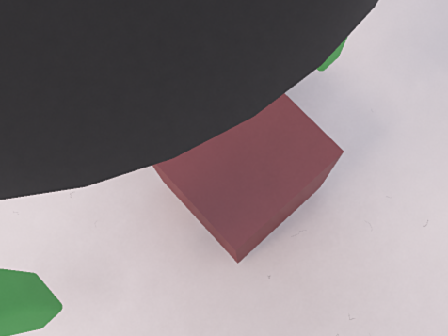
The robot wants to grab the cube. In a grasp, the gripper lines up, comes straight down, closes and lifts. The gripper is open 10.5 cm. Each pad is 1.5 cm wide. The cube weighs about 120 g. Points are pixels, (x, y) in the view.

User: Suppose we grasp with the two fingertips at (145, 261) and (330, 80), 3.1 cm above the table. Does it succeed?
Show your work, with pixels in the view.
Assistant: Way in: clear.
The fingers overlap it by 2.1 cm from their tips.
Width at the pads: 5.1 cm
Once gripped, the pads press on it head-on.
Weight: about 120 g
Center of mass: (240, 168), 0.1 cm horizontally from the middle of where it's gripped
The pads can hold that.
Answer: Yes.
